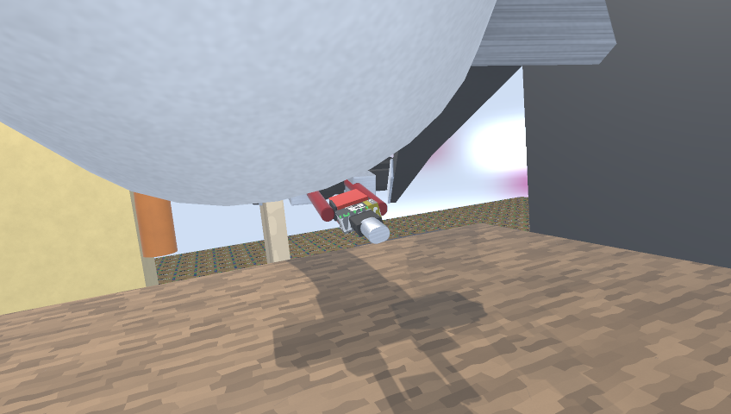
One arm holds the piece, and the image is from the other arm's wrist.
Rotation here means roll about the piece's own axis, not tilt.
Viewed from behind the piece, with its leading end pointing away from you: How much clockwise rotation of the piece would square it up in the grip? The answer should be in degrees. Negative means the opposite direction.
-14.2

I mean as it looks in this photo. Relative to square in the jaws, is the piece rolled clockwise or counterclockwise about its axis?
counterclockwise
